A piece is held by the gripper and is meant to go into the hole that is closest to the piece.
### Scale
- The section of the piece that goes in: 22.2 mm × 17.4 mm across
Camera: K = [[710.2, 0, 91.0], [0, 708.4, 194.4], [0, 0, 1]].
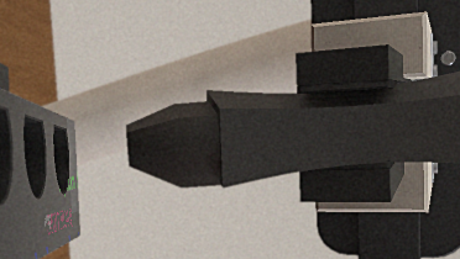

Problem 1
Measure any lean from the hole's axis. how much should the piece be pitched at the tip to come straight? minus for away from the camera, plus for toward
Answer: -4°
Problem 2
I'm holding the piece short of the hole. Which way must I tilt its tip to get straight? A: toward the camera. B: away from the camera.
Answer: B
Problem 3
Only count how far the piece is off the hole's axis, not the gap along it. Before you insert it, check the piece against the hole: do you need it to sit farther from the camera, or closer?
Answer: Farther
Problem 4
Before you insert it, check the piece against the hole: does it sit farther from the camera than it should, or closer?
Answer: Closer
